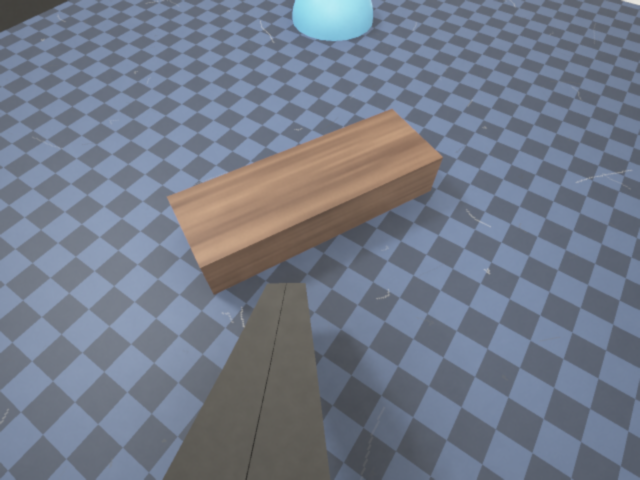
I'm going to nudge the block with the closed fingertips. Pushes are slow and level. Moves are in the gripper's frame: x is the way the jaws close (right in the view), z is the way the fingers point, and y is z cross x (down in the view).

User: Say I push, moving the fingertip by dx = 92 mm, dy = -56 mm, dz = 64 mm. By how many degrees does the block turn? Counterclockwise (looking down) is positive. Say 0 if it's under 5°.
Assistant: 0
